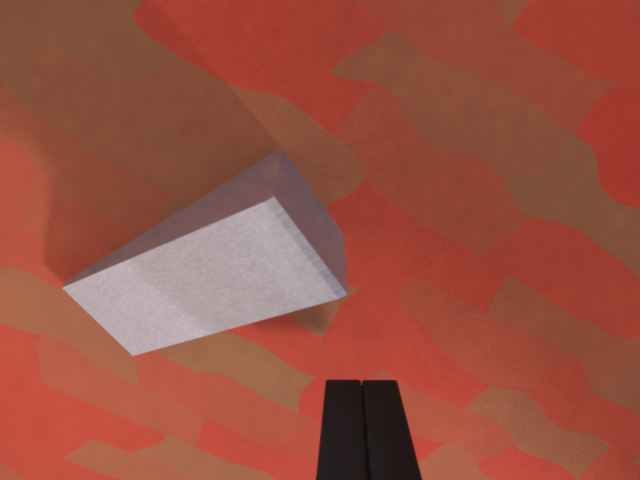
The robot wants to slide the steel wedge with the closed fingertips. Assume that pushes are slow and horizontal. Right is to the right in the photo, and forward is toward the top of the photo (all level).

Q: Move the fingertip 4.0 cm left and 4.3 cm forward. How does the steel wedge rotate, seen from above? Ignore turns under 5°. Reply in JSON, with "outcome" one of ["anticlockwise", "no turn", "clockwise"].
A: {"outcome": "clockwise"}

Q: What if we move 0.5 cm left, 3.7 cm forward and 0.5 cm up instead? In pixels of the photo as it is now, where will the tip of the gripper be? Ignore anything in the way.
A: (342, 291)

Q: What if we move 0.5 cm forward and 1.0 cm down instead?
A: (359, 359)

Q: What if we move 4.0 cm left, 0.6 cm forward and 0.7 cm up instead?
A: (191, 405)
